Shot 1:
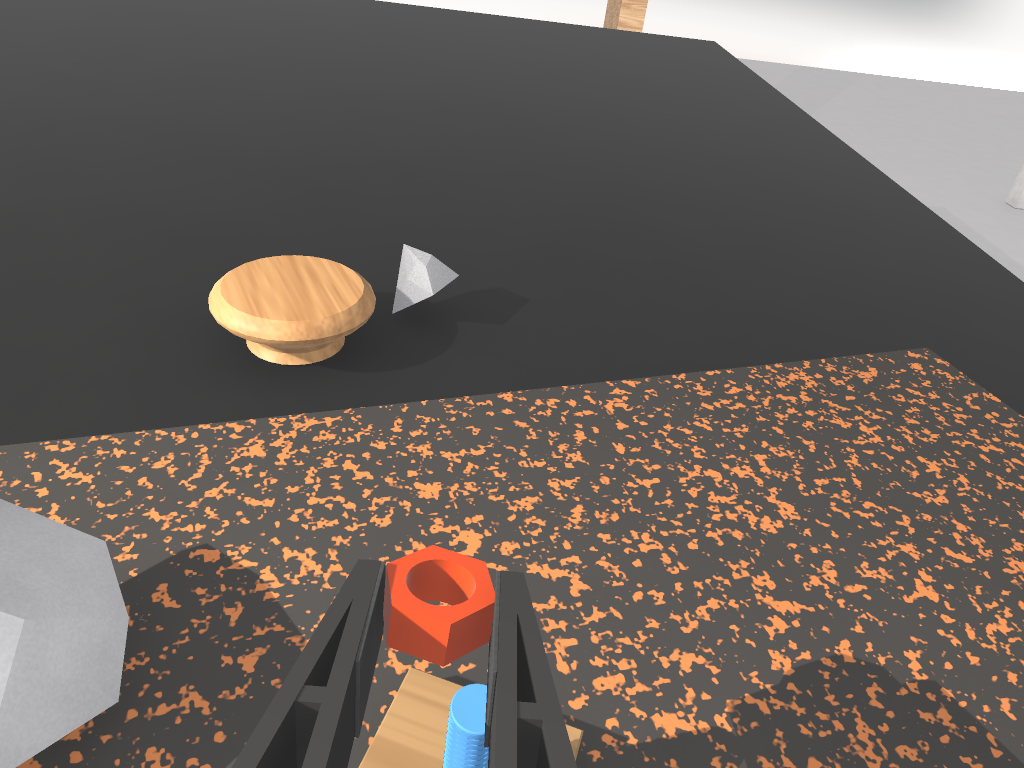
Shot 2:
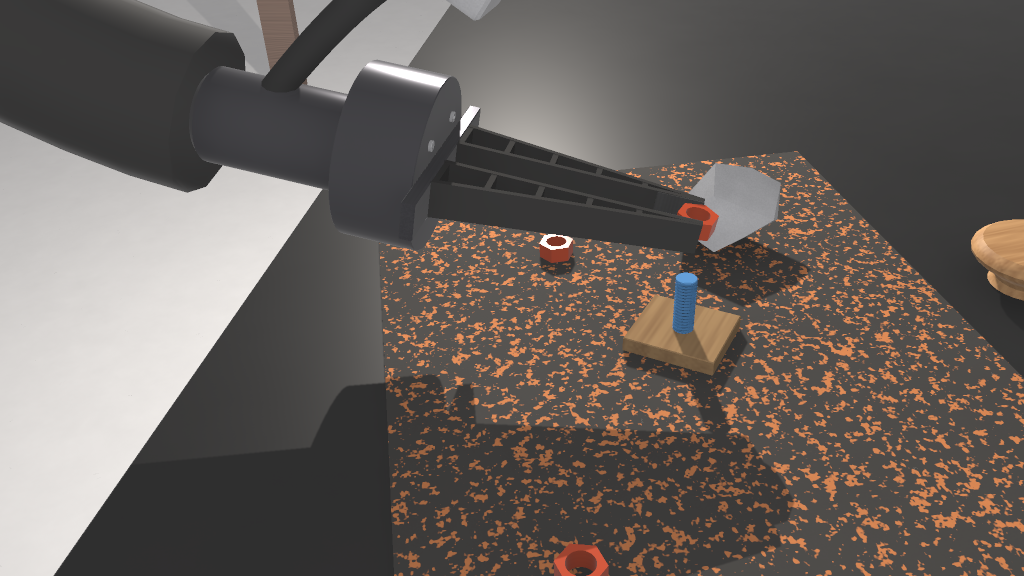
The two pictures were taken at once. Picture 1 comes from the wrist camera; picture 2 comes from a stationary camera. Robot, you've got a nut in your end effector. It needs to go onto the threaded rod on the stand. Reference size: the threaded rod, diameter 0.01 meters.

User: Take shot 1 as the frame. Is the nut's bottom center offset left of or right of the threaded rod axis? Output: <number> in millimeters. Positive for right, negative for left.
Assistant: -8.9
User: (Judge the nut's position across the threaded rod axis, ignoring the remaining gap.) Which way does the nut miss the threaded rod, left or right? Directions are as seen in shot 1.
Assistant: left
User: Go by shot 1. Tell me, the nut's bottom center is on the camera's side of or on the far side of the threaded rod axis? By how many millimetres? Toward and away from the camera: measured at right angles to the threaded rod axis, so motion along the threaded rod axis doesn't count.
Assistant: Far side, 1.1 mm
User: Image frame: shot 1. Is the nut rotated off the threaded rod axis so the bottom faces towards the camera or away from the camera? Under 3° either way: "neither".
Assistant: Towards
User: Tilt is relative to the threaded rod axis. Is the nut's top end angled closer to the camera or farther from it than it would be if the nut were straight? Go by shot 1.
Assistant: It's angled farther from the camera.
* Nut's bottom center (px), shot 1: (434,624)
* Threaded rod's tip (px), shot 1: (478,707)
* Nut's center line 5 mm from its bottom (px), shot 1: (438,599)
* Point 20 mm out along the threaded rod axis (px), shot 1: (489,634)
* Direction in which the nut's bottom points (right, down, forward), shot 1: [-0.16, 0.90, 0.41]
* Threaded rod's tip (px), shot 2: (686,278)
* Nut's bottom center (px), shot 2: (693,230)
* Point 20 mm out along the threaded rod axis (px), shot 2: (689,239)
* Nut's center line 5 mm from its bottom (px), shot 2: (696,220)
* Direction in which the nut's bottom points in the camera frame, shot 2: [-0.12, 0.78, 0.61]
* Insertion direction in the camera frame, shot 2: [0.04, 0.83, 0.55]
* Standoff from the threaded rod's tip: 19.6 mm
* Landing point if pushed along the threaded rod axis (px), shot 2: (690,267)
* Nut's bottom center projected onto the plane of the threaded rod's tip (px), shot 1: (427,696)
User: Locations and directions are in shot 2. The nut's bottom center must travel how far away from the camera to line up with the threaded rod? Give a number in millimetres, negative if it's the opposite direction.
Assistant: -8.8
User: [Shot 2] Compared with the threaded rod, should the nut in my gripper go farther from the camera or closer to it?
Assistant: It should go closer to the camera.
